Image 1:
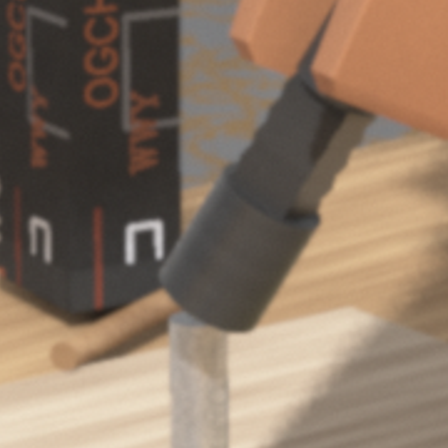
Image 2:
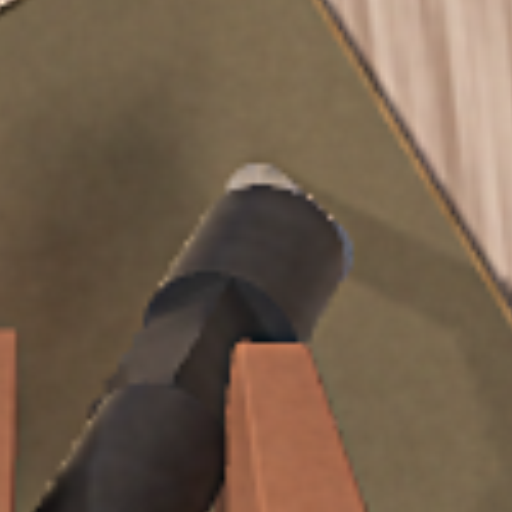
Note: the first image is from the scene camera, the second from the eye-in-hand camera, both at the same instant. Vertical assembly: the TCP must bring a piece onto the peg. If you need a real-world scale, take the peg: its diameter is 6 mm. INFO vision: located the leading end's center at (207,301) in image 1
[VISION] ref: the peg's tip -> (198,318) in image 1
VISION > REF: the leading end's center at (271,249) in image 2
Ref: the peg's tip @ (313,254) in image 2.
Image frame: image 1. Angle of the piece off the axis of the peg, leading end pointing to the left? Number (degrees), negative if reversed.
29
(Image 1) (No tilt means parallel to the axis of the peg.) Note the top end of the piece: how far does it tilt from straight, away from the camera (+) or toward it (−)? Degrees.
-11°
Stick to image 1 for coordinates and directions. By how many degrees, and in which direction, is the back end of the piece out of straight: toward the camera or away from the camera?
11°, toward the camera
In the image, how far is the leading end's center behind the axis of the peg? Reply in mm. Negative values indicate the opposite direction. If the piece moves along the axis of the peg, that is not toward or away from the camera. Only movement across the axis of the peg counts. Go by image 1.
-3.5
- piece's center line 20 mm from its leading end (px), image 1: (303,144)
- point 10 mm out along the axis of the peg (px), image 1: (198,225)
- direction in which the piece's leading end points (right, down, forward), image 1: [-0.52, 0.81, 0.26]
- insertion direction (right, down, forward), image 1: [-0.03, 0.98, 0.20]
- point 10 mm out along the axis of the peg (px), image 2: (332,275)
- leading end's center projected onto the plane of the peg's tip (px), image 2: (267,244)
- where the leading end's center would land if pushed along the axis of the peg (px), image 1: (207,328)
